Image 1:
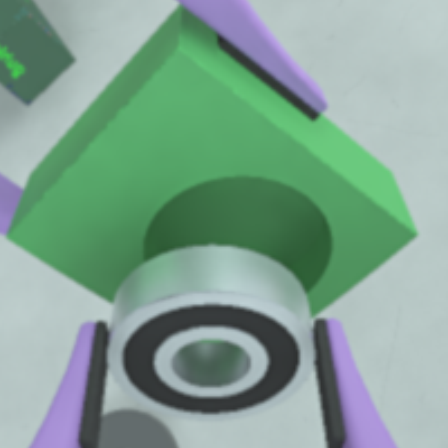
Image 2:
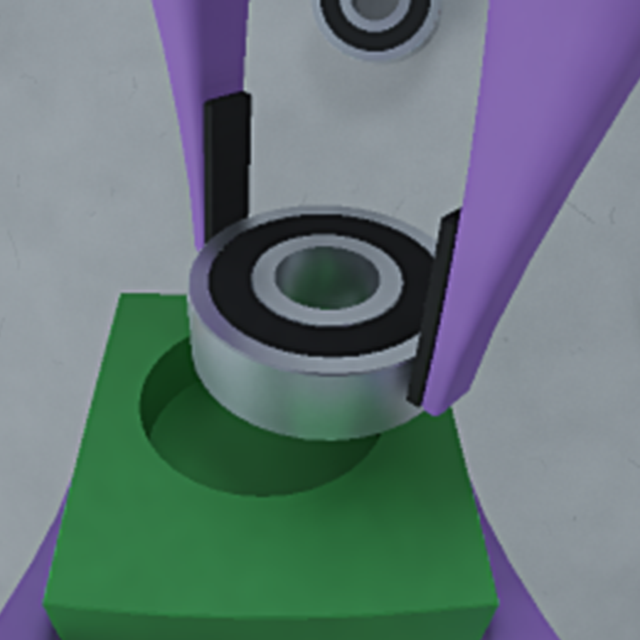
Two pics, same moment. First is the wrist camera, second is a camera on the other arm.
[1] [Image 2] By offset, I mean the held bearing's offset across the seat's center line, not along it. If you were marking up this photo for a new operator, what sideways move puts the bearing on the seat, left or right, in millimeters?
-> Left, 8.7 mm
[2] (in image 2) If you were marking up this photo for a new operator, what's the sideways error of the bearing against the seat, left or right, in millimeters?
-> Right, 8.7 mm
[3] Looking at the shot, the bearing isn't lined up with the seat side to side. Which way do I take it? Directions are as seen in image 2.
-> Left
